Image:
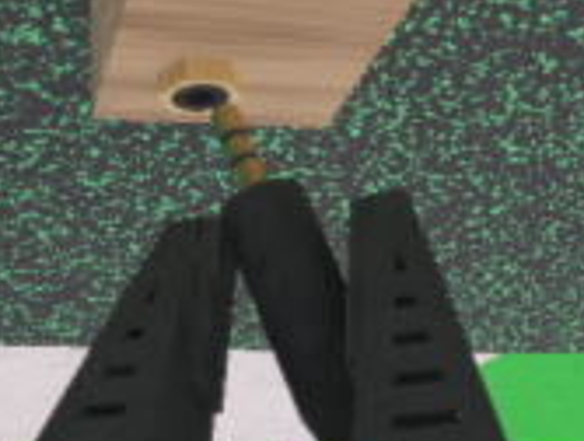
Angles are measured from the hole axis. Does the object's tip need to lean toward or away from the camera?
It needs to lean toward the camera.
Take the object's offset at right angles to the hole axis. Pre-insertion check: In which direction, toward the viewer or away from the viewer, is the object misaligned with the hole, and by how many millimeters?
Toward the viewer, 1.6 mm
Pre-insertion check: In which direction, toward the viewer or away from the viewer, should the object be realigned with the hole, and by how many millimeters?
Away from the viewer, 1.6 mm
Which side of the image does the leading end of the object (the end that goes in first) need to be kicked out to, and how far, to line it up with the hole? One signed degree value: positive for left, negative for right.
-15.3°
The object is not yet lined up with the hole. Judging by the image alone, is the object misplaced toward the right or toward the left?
Toward the right
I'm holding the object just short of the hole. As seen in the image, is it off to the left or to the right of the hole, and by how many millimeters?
To the right, 2.6 mm
